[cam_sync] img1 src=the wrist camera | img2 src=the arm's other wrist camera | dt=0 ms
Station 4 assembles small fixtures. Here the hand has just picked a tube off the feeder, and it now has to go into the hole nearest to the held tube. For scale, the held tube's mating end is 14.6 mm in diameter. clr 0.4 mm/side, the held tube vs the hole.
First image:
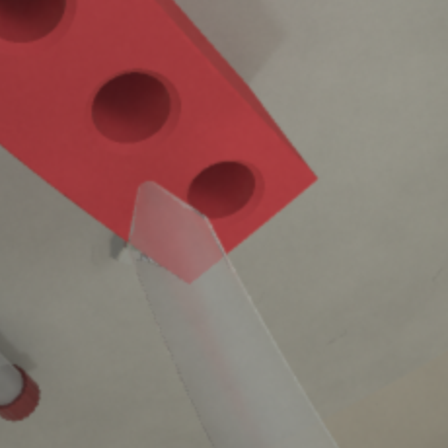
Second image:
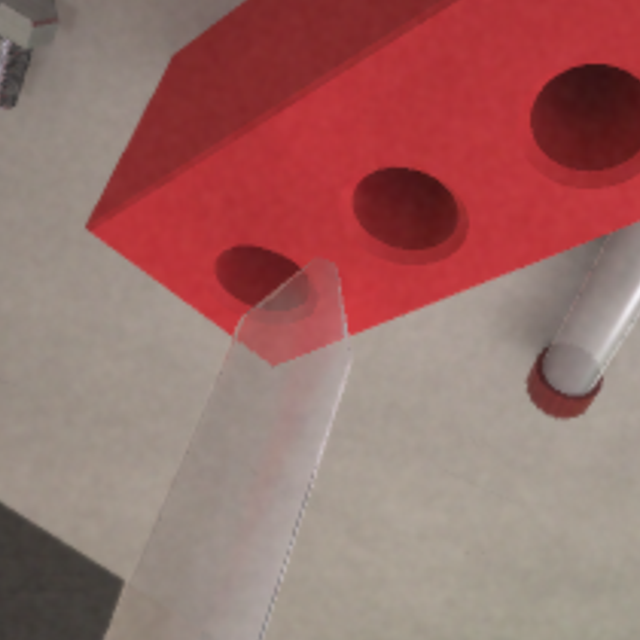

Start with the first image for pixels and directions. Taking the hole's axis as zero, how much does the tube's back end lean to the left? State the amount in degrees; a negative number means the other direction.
-1.0

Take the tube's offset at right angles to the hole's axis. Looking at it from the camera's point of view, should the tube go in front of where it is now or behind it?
front

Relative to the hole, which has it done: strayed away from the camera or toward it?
away

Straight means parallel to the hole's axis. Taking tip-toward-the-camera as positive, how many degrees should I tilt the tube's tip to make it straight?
-5.4 degrees

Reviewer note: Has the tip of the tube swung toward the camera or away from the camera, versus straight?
The tip has swung 5.4° toward the camera.
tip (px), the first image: [147, 188]
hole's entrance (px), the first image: [133, 113]
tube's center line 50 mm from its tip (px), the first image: [262, 428]
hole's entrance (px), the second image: [404, 218]
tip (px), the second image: [324, 267]
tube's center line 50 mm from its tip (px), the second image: [189, 631]
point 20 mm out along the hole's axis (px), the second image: [382, 326]
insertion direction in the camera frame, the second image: [0.08, -0.84, 0.54]
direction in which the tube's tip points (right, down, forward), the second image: [0.17, -0.85, 0.50]
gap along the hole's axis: 11.3 mm
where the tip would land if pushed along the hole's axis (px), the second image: [340, 209]
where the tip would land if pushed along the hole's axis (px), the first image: [134, 153]

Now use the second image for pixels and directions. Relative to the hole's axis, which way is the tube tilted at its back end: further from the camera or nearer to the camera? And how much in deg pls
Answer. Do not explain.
further, 3.4°

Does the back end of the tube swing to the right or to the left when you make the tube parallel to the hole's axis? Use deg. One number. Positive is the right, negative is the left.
4.4
